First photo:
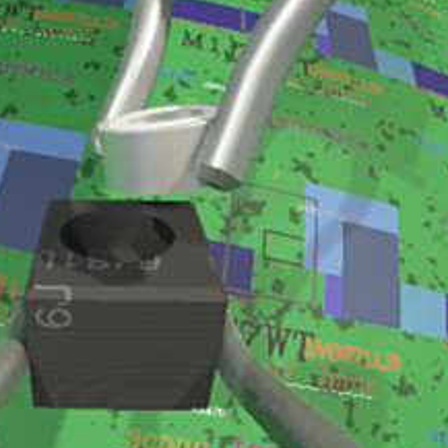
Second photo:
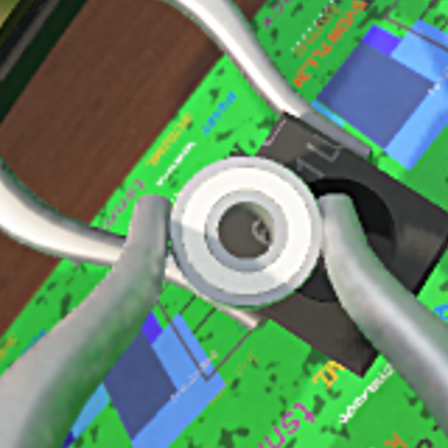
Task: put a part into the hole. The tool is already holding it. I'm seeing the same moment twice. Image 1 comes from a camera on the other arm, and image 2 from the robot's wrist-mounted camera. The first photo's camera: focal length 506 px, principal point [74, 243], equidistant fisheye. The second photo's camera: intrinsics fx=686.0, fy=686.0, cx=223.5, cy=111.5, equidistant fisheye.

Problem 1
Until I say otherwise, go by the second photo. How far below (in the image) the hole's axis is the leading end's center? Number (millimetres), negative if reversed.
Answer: 0.6
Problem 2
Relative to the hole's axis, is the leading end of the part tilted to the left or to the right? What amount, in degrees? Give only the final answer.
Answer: 10° left
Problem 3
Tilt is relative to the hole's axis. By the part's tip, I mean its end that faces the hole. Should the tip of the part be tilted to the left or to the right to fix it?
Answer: The tip should be tilted to the right.
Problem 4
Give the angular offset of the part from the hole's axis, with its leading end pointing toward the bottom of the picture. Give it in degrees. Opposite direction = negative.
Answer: 5
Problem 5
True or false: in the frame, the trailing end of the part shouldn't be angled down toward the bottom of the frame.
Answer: False
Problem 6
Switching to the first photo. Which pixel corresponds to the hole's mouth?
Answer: [117, 233]
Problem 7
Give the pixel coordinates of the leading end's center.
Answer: [173, 172]
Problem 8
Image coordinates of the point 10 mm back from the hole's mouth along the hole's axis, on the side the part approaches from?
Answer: [118, 191]
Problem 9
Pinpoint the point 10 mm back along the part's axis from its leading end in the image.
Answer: [166, 119]
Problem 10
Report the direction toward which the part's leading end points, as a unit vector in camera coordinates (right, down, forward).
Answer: [0.19, 0.91, 0.37]
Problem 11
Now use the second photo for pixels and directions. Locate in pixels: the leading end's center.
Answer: [242, 239]
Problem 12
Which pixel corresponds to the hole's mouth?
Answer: [333, 239]
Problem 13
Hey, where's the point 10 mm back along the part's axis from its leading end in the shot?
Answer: [246, 231]
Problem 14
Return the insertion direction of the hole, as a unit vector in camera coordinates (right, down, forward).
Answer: [0.14, 0.23, 0.96]
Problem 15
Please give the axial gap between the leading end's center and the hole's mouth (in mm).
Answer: 19.4
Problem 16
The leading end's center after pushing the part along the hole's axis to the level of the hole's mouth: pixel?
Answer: [253, 244]
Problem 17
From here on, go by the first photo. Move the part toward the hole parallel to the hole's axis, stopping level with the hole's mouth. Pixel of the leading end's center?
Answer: [166, 263]
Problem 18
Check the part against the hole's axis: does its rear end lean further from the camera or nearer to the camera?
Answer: Further
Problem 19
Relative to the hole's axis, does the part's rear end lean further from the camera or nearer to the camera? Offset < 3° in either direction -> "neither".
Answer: Further
